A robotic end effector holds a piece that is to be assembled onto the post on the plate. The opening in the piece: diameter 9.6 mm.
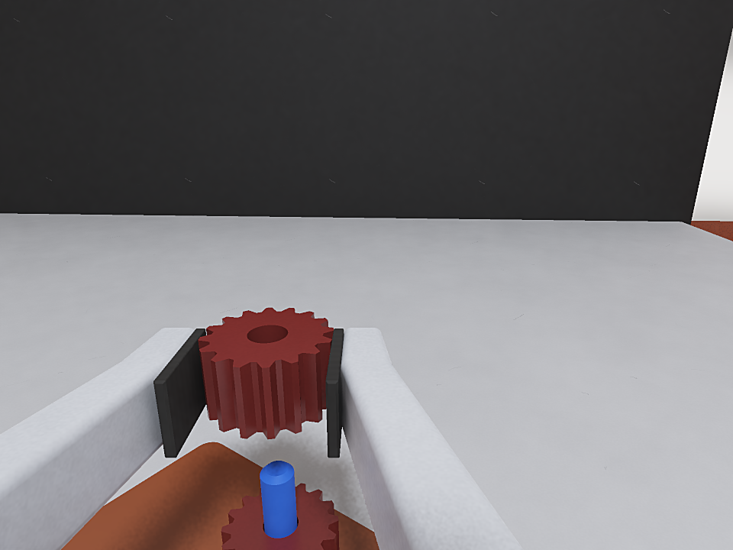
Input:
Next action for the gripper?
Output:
Shift the piece 1 mm towards the camera. Then guide it straight on.
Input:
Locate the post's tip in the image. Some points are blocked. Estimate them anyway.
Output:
(276, 468)
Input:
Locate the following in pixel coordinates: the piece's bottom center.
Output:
(272, 398)
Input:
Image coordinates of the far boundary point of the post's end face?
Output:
(276, 460)
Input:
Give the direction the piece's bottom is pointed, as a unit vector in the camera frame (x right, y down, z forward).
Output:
[0.00, 0.94, 0.34]
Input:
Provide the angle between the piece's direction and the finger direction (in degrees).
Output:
88.2°
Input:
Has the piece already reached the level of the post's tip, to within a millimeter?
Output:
no
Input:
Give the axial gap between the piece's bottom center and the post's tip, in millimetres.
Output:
20 mm
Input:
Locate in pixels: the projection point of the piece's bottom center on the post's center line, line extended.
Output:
(271, 400)
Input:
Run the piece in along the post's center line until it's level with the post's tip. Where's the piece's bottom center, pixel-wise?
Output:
(277, 465)
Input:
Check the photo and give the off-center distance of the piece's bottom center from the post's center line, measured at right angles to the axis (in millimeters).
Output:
1 mm
